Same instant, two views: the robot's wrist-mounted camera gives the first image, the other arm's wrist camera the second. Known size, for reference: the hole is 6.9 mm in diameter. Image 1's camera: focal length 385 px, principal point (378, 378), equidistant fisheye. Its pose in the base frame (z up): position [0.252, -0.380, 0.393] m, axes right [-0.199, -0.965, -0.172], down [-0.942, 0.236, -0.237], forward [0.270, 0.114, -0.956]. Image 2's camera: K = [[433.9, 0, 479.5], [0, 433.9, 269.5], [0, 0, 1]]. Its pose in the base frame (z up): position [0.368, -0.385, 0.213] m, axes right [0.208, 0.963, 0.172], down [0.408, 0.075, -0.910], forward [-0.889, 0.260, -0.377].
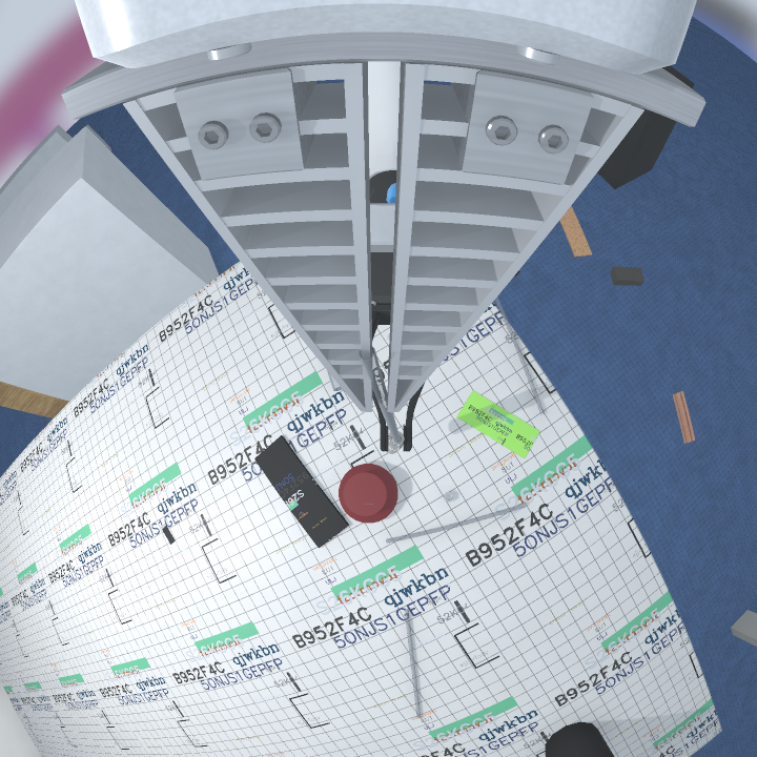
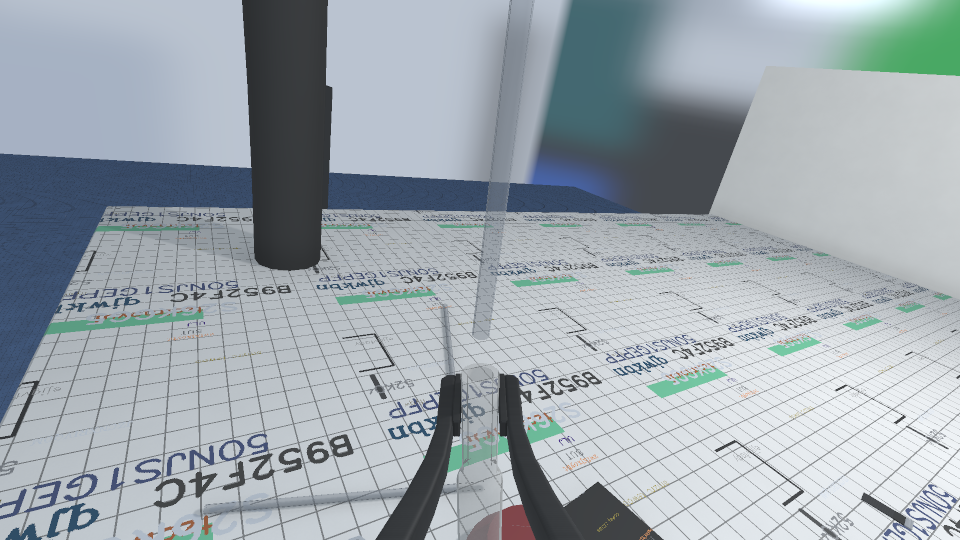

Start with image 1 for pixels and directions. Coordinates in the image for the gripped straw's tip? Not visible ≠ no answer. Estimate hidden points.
(397, 439)
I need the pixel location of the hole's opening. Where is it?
(396, 438)
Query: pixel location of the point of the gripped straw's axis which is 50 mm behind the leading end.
(391, 424)
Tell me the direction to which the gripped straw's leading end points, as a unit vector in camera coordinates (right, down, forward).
[0.10, 0.31, 0.95]
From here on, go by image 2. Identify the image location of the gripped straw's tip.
(480, 334)
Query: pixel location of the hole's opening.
(480, 374)
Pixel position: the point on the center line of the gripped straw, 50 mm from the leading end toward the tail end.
(506, 130)
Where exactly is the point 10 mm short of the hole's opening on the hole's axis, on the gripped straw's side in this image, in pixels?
(480, 340)
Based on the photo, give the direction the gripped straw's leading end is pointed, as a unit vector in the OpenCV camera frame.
[-0.10, 0.89, 0.45]
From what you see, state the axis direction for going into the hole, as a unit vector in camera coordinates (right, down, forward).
[0.00, 0.93, 0.37]
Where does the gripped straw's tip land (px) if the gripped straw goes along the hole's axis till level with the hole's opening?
(480, 370)
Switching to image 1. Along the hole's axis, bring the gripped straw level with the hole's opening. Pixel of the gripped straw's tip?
(396, 441)
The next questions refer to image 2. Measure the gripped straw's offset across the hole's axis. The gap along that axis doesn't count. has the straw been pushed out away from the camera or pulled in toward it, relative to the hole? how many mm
pushed out away from the camera, 2 mm
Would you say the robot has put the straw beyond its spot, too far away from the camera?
Yes
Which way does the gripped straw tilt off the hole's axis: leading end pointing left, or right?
left
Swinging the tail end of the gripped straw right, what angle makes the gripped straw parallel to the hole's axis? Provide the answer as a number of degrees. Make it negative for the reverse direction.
-6
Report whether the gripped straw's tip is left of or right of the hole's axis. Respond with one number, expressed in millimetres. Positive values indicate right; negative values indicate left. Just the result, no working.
0
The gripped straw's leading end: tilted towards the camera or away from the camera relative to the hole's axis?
away
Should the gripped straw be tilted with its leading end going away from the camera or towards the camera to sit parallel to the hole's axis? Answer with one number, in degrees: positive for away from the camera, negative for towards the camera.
-5
